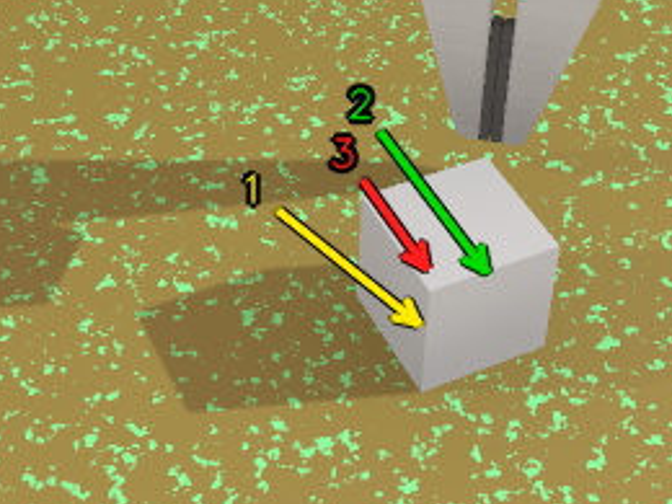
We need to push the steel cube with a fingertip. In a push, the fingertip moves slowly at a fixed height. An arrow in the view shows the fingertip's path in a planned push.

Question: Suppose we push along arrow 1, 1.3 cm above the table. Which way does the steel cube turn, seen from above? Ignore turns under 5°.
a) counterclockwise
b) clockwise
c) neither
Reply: a
